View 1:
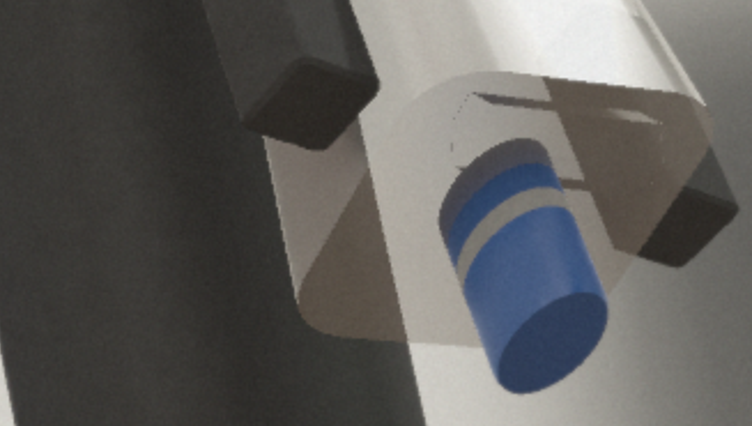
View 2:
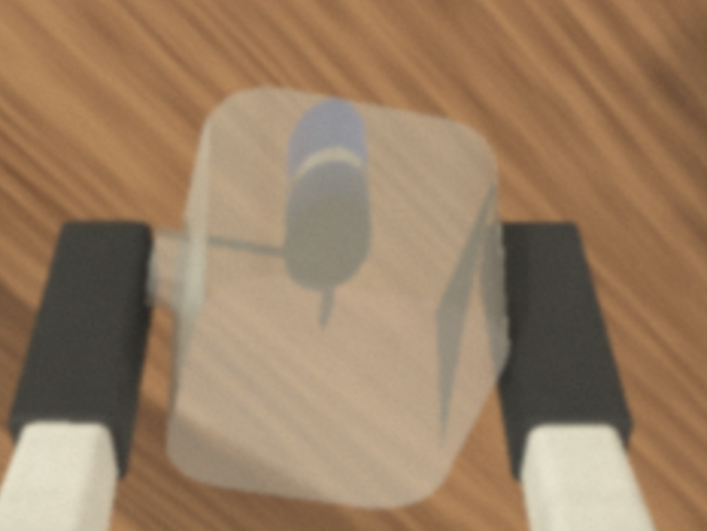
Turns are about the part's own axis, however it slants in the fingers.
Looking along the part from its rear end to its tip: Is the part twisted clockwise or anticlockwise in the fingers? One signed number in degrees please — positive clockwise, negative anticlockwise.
13
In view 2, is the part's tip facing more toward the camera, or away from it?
away
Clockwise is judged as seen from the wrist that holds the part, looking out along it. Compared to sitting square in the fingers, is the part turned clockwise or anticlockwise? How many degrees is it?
clockwise, 13 deg
